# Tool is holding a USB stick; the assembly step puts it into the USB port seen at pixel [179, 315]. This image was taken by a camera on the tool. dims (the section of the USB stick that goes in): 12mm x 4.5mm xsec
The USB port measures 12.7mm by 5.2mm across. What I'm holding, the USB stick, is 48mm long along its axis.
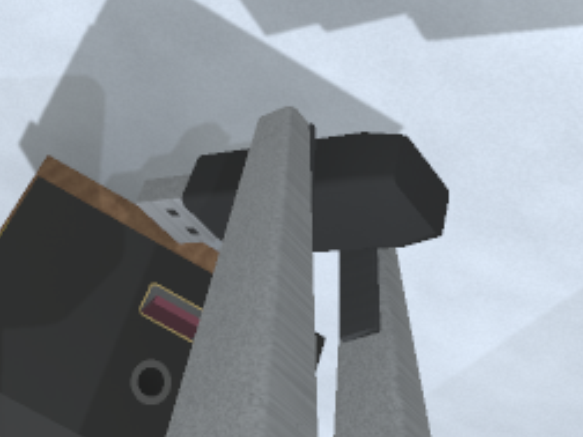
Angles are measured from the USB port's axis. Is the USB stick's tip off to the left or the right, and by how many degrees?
The left, 28.3°
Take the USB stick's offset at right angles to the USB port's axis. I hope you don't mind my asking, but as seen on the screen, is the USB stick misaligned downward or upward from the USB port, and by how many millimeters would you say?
Upward, 11.7 mm
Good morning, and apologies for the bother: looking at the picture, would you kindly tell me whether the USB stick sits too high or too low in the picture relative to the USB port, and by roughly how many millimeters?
Too high, by 11.7 mm
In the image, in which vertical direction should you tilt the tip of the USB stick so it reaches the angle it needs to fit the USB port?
Down
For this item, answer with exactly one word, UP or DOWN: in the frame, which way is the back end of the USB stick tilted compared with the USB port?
DOWN
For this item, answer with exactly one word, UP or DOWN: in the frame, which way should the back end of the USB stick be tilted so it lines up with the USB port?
UP
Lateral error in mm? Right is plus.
-8.5 mm
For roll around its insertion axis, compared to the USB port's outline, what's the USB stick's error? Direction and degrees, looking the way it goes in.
Counterclockwise 3.9°
